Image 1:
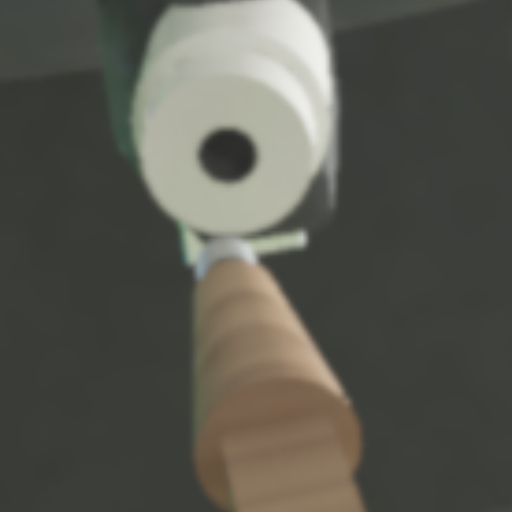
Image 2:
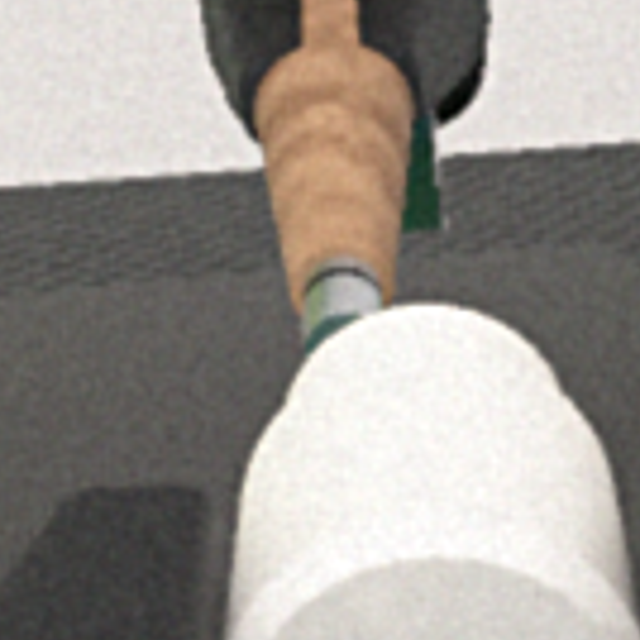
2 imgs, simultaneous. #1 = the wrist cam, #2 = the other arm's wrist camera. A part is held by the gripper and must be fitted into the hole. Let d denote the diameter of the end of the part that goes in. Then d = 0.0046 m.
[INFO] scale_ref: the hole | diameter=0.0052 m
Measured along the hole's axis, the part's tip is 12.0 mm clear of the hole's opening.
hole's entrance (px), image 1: (227, 155)
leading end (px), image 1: (224, 262)
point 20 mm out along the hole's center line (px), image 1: (217, 256)
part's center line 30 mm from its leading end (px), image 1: (285, 473)
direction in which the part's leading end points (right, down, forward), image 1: [-0.21, -0.38, 0.90]
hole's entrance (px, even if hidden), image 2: (425, 437)
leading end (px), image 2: (345, 345)
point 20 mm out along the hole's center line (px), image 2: (418, 278)
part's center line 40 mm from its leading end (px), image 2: (329, 30)
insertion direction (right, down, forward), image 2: [0.03, 0.28, -0.96]
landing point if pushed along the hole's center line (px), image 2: (341, 447)
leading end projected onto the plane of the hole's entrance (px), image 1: (230, 202)
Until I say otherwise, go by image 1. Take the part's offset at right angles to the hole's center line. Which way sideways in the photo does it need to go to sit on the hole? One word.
left
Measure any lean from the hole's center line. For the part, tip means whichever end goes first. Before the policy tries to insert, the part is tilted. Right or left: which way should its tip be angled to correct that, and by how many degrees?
Right, 10 degrees
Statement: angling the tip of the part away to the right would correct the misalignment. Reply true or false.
true
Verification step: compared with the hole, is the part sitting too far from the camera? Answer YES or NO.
YES
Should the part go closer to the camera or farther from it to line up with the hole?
Closer
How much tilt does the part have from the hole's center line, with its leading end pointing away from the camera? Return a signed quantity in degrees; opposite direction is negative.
0
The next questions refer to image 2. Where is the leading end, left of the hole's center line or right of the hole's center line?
left
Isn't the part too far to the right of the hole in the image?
No
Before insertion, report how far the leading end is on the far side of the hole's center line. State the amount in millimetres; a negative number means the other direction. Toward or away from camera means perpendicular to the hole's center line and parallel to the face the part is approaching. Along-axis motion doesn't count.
0.5
